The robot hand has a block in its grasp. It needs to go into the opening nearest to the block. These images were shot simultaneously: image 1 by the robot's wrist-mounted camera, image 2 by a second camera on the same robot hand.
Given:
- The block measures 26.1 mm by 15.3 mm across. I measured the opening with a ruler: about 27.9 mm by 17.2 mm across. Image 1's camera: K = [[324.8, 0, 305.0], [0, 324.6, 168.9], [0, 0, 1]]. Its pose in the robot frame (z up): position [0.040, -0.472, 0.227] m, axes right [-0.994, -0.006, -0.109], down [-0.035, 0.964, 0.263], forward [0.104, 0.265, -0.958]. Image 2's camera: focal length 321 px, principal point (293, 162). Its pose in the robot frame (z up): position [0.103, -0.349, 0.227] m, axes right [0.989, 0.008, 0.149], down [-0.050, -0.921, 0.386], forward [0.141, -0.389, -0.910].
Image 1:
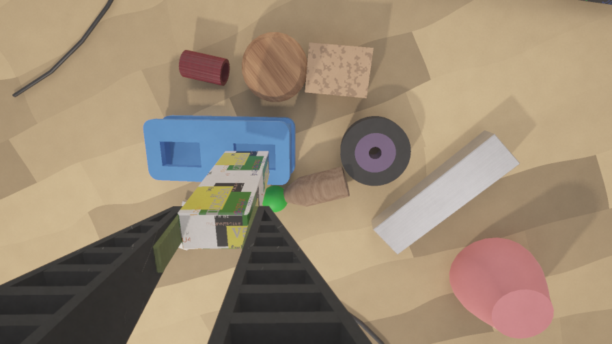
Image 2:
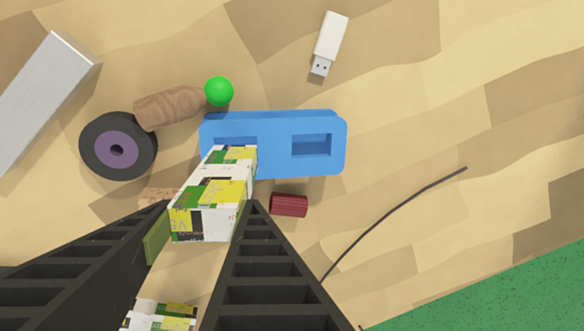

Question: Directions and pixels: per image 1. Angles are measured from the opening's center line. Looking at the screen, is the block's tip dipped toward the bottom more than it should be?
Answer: No
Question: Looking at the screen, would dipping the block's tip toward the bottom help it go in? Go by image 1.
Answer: Yes
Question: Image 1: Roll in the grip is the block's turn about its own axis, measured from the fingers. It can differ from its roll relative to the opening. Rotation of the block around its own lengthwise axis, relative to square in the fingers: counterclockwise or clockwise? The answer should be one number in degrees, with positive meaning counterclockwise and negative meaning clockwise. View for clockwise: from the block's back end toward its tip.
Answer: 0
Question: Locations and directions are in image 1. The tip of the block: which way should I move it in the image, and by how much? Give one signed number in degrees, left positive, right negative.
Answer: -7°
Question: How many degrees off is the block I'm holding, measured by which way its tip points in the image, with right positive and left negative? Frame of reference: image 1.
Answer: -7°
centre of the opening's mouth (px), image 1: (254, 156)
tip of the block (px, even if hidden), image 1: (247, 162)
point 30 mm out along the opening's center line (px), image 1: (240, 168)
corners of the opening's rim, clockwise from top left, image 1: (233, 143), (275, 144), (275, 170), (234, 168)
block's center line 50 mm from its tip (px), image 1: (232, 195)
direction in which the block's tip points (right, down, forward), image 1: [-0.02, -0.33, 0.94]
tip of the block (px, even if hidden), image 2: (236, 156)
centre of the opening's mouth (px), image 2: (236, 149)
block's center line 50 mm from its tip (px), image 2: (220, 189)
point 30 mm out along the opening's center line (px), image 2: (235, 167)
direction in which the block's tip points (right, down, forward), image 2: [-0.02, -0.33, 0.94]
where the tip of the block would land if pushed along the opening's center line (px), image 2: (236, 148)
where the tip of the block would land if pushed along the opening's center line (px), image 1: (254, 157)
